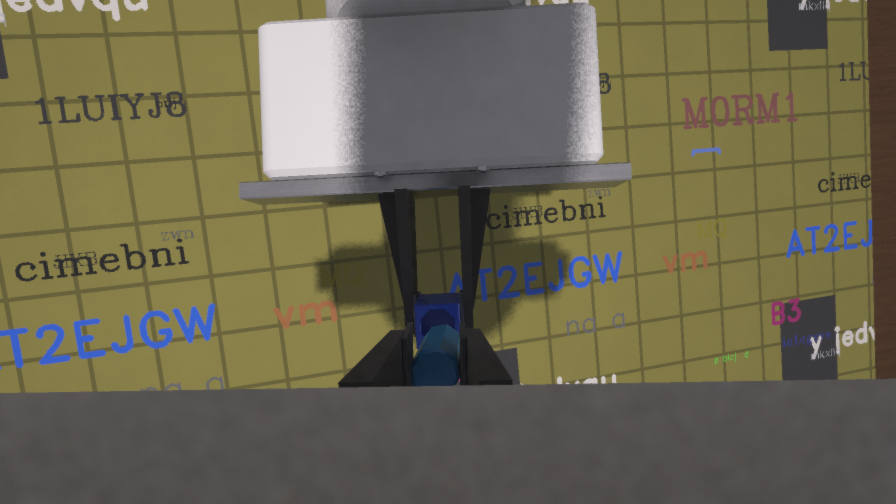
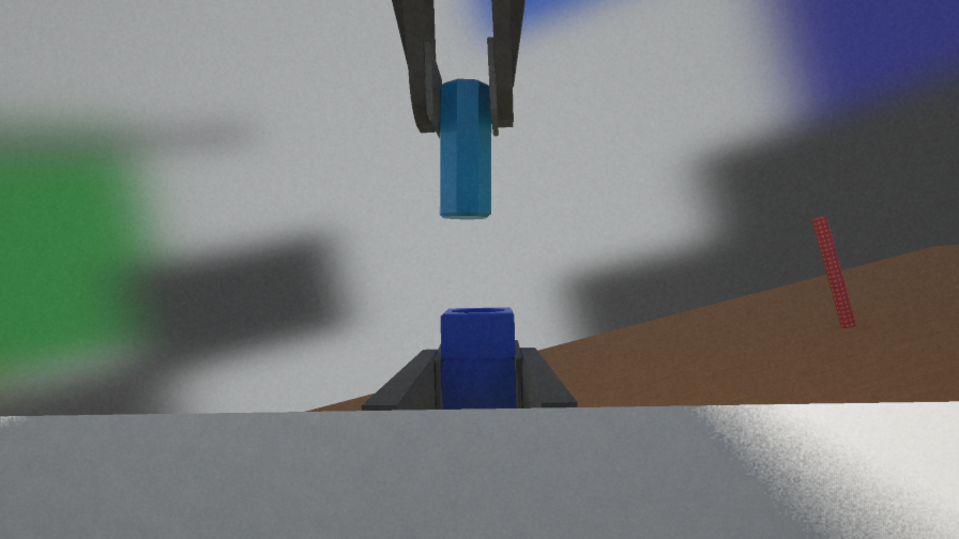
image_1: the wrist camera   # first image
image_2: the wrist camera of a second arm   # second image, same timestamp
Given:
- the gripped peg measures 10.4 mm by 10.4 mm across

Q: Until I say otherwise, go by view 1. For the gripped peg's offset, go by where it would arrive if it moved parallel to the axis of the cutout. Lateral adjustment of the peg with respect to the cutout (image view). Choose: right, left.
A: Left
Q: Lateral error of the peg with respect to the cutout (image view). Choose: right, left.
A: Right
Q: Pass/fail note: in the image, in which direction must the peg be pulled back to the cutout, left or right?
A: Left
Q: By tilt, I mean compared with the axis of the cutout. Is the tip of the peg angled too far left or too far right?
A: Too far right
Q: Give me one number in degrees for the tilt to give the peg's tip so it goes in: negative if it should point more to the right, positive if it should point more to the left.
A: +2°
